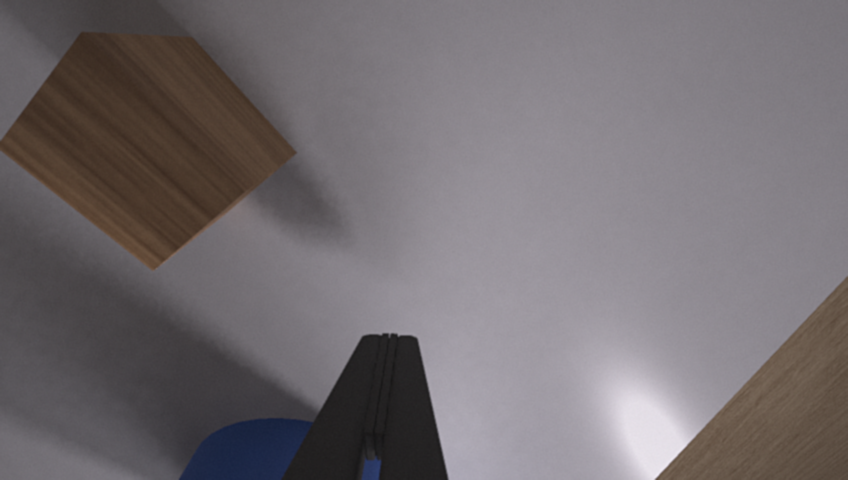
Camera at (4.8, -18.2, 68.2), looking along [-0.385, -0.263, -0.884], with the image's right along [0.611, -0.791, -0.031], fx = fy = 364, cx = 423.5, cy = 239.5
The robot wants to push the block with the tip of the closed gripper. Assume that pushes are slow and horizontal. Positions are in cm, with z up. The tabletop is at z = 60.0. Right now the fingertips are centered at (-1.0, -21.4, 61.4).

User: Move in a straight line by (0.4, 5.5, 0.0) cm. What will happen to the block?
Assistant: It slides, and turns clockwise by about 30° (seen from above).
